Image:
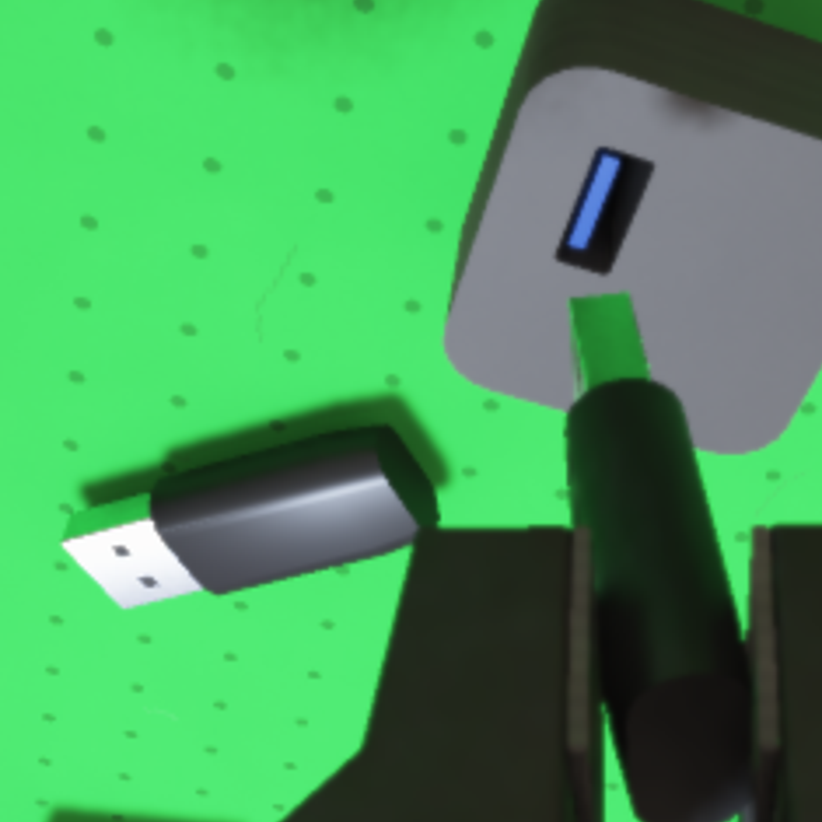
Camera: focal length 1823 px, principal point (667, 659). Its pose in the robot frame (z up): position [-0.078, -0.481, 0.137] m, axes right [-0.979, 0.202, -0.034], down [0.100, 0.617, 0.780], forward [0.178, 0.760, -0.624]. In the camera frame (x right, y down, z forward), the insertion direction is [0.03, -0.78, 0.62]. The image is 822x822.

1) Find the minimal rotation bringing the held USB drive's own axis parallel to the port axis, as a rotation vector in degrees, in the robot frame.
[-3, 12, 0]
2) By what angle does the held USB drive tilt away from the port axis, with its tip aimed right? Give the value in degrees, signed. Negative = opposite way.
-10
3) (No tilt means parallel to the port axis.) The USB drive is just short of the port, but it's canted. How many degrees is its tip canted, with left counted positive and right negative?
+10°
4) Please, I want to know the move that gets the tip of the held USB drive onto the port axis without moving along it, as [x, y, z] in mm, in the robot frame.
[2.1, 3.7, 0.0]
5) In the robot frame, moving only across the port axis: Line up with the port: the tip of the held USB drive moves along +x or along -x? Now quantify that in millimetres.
+x, 2.1 mm
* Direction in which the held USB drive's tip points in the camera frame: [-0.16, -0.71, 0.69]
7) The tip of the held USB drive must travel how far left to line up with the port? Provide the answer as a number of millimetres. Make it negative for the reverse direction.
0.9
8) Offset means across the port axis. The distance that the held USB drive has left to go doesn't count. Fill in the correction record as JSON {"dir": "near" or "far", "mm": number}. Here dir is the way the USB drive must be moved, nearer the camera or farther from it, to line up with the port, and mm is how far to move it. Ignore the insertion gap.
{"dir": "far", "mm": 4.2}
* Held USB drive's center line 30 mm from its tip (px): (666, 648)
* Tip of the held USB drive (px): (602, 361)
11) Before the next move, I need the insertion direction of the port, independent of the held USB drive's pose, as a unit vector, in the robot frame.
[0.00, 0.00, -1.00]
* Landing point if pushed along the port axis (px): (617, 172)
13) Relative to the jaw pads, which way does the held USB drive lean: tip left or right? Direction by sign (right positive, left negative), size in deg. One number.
-9
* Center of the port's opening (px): (603, 212)
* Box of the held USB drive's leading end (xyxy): [567, 289, 634, 429]
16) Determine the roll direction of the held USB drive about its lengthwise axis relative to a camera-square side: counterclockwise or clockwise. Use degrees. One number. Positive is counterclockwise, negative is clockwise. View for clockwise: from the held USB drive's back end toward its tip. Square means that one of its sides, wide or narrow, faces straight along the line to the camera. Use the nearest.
-8
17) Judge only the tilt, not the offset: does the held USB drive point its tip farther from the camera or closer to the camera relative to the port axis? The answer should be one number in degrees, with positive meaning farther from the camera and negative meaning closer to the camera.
7
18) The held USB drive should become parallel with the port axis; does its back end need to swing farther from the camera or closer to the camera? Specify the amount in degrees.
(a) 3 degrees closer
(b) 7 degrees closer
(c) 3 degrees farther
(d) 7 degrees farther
d
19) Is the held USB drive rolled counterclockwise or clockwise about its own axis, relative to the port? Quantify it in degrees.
Counterclockwise, 20 degrees
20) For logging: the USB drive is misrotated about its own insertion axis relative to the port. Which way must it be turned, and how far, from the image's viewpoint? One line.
clockwise 20 degrees
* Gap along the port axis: 22.6 mm
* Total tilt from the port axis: 12 degrees
